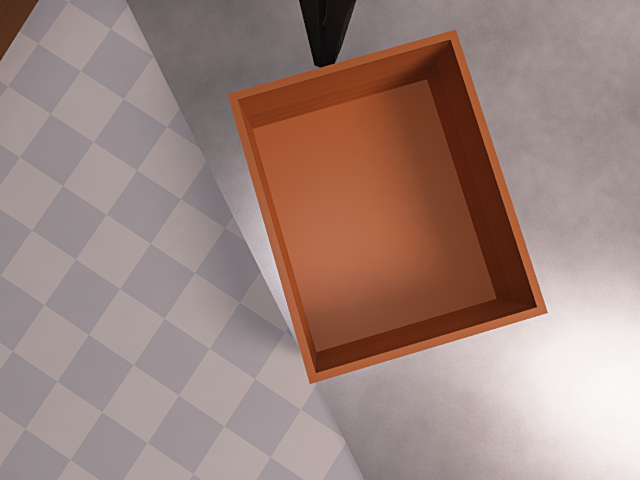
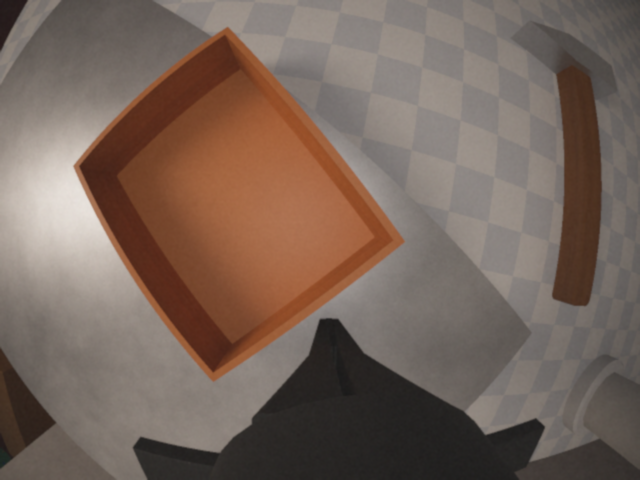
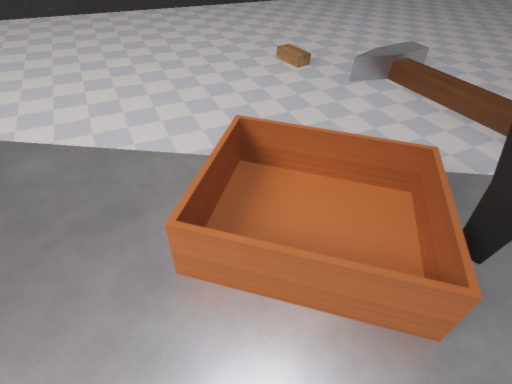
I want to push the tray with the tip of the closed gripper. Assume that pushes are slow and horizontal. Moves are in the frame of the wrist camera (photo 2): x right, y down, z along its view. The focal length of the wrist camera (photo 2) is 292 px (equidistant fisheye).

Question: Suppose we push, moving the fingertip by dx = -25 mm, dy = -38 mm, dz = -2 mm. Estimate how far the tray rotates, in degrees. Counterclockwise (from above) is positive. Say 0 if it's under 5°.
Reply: 0
